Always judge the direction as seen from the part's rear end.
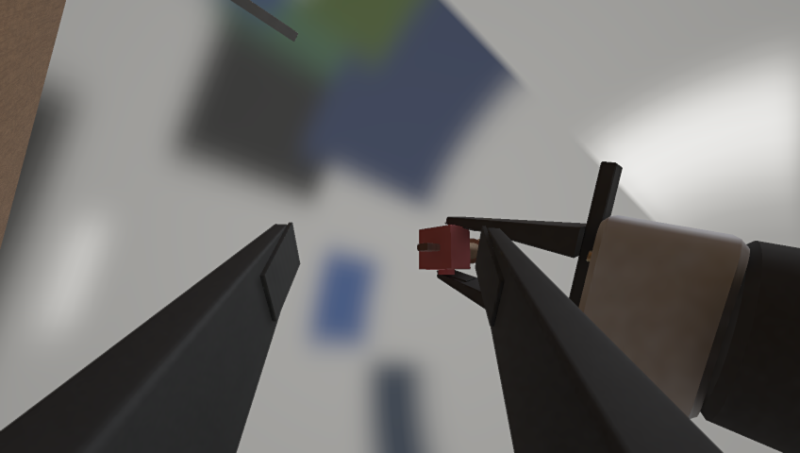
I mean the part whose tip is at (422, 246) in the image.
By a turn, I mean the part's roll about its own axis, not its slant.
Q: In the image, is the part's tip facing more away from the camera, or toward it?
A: Toward
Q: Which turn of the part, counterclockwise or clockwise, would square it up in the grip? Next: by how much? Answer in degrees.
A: Counterclockwise, 19 degrees
